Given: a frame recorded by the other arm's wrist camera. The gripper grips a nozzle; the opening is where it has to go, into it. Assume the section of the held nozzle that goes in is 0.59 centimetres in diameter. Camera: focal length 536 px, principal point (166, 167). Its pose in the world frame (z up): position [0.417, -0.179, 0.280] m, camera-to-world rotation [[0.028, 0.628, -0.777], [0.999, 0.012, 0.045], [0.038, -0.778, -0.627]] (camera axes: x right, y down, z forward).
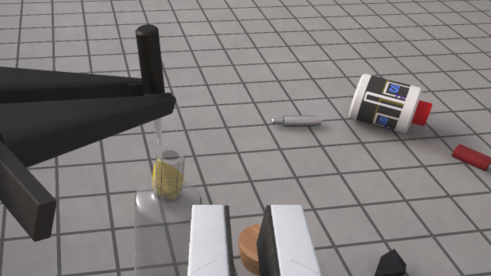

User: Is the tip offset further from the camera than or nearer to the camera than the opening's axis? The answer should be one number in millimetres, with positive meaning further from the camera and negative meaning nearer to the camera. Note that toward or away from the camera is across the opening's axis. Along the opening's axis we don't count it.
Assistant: 6.4

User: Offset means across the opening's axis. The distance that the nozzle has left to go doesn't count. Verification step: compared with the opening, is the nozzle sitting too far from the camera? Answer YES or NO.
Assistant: YES

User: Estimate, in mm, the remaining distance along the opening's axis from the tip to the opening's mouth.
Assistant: 0.2 mm

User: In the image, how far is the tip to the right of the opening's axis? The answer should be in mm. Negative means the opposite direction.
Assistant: -5.1

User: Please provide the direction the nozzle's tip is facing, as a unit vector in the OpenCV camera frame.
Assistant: [0.09, 0.78, 0.62]

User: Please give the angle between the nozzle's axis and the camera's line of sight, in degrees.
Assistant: 54

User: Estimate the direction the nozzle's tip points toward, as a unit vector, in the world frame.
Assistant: [0.01, 0.13, -0.99]

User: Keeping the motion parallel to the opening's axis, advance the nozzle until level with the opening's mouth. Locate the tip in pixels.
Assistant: (160, 147)

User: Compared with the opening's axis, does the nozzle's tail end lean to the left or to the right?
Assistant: left

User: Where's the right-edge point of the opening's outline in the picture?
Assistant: (179, 155)

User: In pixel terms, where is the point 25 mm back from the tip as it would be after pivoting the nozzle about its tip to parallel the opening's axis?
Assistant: (162, 104)

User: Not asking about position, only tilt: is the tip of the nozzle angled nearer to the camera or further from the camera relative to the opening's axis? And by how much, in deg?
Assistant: 0 degrees

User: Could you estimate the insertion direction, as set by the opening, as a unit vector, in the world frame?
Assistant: [0.00, 0.00, -1.00]

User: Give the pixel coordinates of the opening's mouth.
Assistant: (170, 155)

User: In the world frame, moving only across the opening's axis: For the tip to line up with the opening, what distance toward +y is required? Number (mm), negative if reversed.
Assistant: 4.8

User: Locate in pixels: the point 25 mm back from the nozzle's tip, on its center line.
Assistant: (155, 104)

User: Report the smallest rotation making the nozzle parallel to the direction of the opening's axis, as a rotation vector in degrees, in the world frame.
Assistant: [-7, 1, 0]

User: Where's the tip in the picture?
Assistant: (160, 146)

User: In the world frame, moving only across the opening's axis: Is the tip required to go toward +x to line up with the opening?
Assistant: yes
